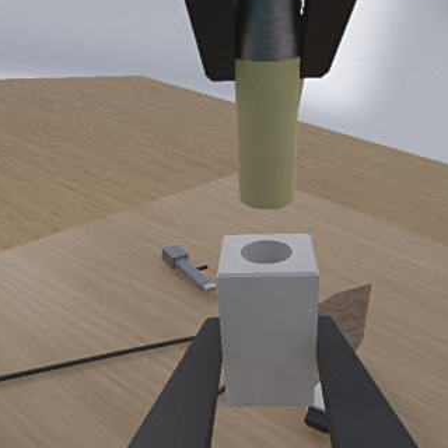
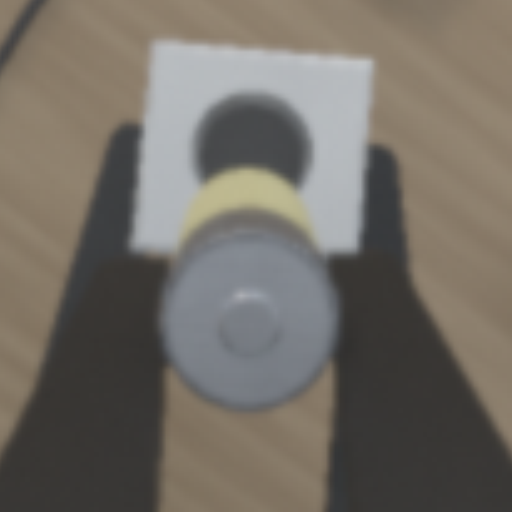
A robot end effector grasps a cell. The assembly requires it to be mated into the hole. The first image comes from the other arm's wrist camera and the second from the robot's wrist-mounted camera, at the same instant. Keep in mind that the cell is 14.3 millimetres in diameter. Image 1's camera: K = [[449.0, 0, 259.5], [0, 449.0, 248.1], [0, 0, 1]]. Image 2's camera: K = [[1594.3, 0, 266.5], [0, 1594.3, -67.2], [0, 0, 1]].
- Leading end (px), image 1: (266, 197)
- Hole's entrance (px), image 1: (266, 251)
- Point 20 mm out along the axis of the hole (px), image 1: (265, 186)
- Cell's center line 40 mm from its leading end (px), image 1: (266, 23)
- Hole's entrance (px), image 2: (251, 152)
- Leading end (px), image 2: (247, 234)
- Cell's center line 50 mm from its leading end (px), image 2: (249, 322)
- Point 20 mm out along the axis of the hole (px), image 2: (251, 148)
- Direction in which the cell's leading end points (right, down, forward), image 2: [-0.02, 0.05, 1.00]
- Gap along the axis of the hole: 20.4 mm
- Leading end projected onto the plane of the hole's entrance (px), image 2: (247, 229)
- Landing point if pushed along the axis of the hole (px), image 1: (268, 267)
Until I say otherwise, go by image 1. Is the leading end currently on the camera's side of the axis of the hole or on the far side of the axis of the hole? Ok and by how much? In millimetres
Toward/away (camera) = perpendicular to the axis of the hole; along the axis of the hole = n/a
Camera's side, 9.3 mm
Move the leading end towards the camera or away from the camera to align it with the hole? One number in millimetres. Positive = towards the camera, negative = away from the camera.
-9.3
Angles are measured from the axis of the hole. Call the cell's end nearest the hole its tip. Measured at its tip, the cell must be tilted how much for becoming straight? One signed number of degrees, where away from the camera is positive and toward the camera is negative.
-6°
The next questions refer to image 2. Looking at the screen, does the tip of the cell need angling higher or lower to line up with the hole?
Lower
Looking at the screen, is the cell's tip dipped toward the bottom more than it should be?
No
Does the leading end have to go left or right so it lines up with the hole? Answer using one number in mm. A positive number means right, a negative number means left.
+0.5
